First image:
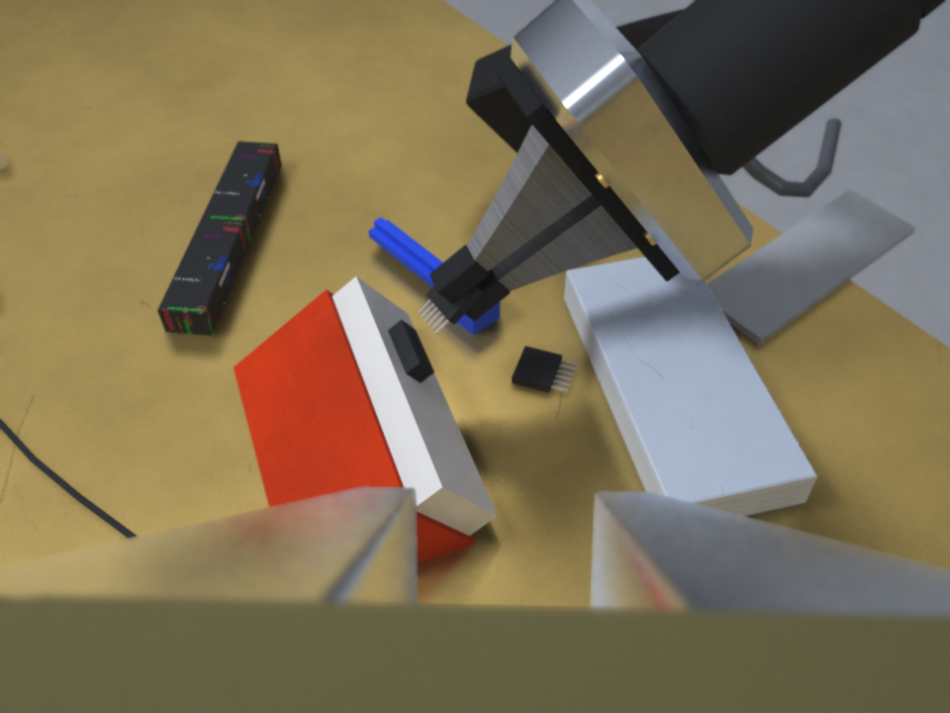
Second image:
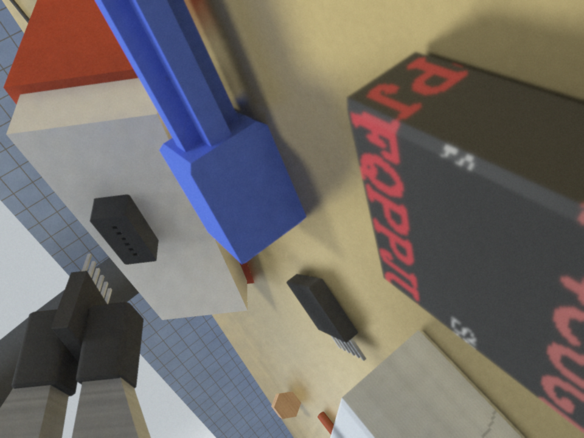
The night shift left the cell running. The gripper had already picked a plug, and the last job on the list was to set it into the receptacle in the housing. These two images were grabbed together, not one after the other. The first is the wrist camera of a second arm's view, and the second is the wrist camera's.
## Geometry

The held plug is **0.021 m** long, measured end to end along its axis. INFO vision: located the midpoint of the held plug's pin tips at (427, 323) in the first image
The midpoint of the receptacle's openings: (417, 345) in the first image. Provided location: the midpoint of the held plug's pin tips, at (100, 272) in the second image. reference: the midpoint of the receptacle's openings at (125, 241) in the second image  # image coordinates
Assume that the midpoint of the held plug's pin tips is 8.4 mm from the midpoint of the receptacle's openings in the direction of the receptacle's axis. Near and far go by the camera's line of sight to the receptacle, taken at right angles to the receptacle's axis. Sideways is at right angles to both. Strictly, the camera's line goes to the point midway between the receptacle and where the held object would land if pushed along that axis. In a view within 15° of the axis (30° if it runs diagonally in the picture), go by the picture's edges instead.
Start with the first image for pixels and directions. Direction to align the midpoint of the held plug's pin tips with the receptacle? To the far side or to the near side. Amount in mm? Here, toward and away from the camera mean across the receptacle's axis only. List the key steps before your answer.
The first image: tip at (427, 323), receptacle at (417, 345)
The second image: tip at (100, 272), receptacle at (125, 241)
Let g be the gap along the axis, d the offset away from the first image's camera, and s the offset downward in the first image
s ≈ -3.8 mm
In the first image it looks 7.2 mm out along the axis: 0.96 g + 0.28 d = 7.2
In the second image it looks 7.9 mm out along the axis: 0.85 g - 0.49 d + 0.19 s = 7.9
Solving: g = 8.4 mm, d = -3.0 mm
Final answer: far side, 3.0 mm
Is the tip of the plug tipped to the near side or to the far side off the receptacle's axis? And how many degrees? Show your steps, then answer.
If it were straight, the plug would be seen about 75° from end-on
It's seen about 83° from end-on
Its tail end leans 83 - 75 = 8° to the far side, so its tip points to the near side
Final answer: near side, 8 deg
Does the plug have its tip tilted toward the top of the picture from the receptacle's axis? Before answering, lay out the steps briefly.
Tip at (427, 323)
10 mm back along its center line: (447, 301)
If it were straight, that would be at (450, 305)
The difference has a component of 4.7 px toward the top of the picture
At about 3.01 px/mm, that's 4.7 / 3.01 = 1.6 mm
Its tail end leans asin(1.6 / 10) = 9° that way, so its tip points toward the bottom of the picture
Final answer: no
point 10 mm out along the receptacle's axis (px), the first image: (440, 327)
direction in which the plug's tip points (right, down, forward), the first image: [-0.68, 0.73, 0.12]
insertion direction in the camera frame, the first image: [-0.77, 0.59, 0.24]
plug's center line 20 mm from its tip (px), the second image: (76, 346)
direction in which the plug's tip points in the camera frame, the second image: [-0.03, -0.69, 0.72]
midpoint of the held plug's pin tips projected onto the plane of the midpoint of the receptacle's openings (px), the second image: (105, 242)
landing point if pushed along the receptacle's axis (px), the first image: (408, 338)
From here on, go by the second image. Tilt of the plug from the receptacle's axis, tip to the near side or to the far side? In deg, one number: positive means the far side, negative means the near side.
10
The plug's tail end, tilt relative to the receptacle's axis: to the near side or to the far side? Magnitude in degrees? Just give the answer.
near side, 10 deg
